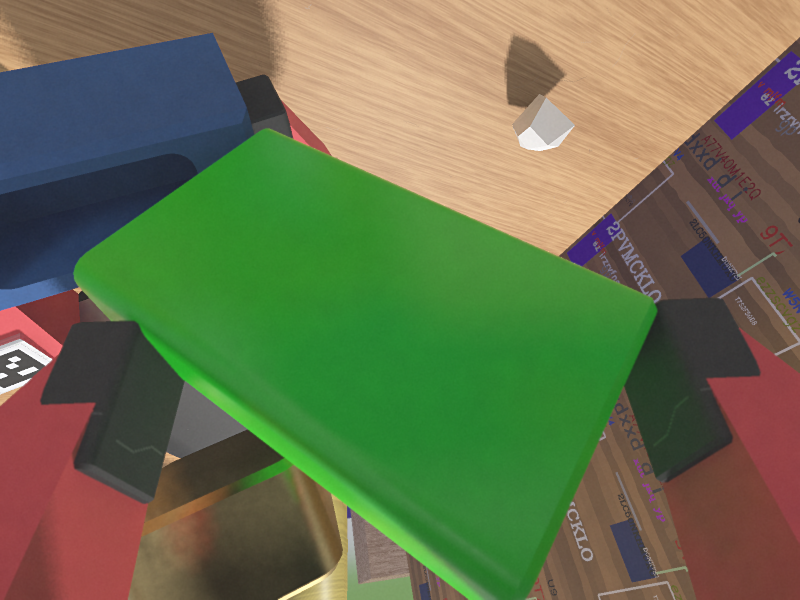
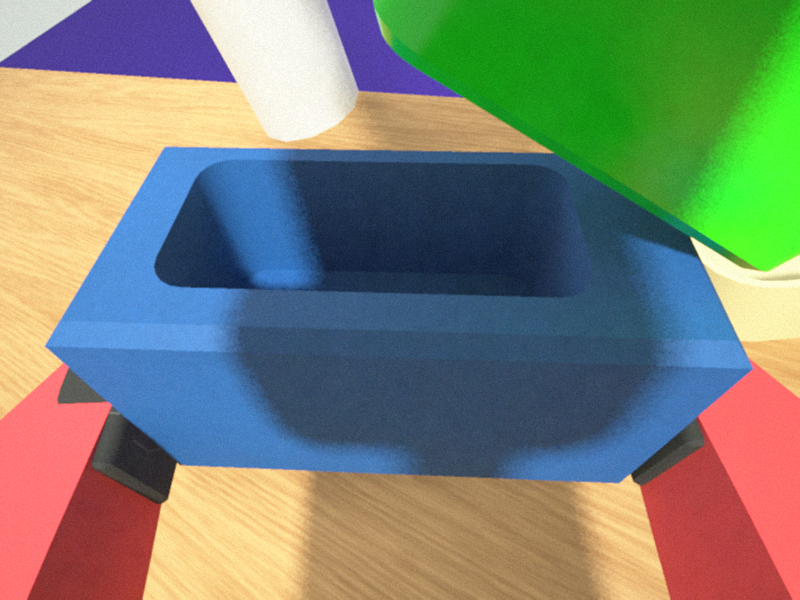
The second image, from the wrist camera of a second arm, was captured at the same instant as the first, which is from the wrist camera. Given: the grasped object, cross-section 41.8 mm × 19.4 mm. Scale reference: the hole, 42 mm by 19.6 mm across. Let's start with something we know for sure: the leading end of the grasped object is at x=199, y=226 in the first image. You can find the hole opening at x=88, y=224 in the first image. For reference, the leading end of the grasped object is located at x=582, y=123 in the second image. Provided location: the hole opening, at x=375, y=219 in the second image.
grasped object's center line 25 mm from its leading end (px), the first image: x=306, y=288
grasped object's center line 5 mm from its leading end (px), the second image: x=631, y=74
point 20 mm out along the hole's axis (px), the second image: x=360, y=4
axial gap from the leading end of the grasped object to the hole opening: 10.3 mm
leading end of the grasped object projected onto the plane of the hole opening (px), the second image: x=553, y=214
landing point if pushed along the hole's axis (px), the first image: x=190, y=190
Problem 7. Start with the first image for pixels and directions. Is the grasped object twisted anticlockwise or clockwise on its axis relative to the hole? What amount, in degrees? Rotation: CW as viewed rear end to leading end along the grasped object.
anticlockwise, 1°
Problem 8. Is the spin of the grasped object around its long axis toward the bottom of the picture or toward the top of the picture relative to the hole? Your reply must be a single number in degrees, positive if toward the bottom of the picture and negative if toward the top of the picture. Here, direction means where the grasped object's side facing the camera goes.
1
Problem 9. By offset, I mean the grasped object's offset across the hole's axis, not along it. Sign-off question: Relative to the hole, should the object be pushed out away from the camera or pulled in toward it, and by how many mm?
Out away from the camera, 6.4 mm
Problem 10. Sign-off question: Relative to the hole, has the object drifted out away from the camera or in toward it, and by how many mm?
In toward the camera, 6.4 mm
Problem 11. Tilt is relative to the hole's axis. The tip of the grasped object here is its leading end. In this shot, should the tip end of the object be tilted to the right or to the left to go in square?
It should be tilted to the right.
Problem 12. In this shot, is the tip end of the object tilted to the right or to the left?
It's tilted to the left.
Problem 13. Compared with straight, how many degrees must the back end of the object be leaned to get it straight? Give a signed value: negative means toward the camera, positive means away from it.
+10°
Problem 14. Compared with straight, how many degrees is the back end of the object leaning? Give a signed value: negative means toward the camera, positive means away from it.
-10°
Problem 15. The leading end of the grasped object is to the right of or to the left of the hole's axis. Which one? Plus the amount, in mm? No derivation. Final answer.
right, 17.4 mm
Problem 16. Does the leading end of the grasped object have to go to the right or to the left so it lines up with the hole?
left
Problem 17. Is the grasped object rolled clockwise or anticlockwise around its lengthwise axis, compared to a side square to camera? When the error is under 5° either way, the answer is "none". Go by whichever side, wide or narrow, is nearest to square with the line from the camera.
clockwise
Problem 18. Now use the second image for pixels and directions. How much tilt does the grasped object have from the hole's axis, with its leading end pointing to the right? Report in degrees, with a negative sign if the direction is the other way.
-31
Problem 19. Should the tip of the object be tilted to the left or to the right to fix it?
The tip should be tilted to the right.
